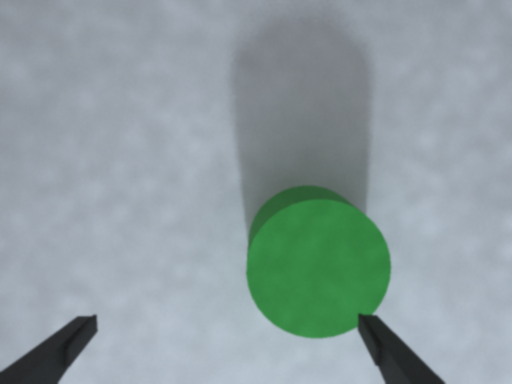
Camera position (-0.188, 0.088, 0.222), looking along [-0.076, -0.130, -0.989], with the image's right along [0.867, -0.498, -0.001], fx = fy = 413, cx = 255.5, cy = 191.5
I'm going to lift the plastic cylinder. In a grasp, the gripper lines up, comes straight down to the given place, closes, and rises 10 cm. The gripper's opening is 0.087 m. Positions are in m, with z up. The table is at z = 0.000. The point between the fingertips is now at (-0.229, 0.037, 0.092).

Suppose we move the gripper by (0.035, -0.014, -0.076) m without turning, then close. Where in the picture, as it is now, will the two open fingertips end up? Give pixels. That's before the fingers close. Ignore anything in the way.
(226, 244) and (395, 243)

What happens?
It's held firmly, and lifts cleanly.

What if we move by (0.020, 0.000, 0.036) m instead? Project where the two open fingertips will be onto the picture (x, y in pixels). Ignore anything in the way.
(111, 351) and (466, 349)

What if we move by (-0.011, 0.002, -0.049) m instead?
(116, 280) and (308, 279)

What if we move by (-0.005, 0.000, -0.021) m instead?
(107, 303) and (332, 302)

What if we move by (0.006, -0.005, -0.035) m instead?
(148, 286) and (355, 285)
